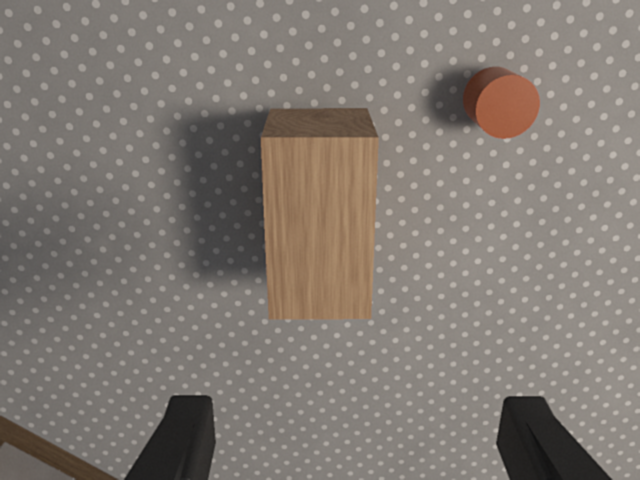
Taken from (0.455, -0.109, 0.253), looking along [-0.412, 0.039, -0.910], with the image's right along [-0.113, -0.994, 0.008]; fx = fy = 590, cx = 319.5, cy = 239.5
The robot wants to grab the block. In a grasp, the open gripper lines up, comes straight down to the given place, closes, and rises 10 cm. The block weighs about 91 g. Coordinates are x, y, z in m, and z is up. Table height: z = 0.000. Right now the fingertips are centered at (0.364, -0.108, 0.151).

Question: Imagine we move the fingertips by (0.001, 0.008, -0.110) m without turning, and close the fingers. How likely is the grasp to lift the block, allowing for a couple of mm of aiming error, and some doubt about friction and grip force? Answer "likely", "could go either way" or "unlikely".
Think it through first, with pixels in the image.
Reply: Open fingertips: (238, 225) and (399, 226)
Their height above the table: 0.040 m
Way in: clear.
The fingers overlap it by 0.009 m from their tips.
Width at the pads: 0.041 m
Once gripped, the pads press on it head-on.
Weight: about 91 g
Center of mass: (319, 210), 0.000 m horizontally from the middle of where it's gripped
The pads can hold that.
Answer: likely
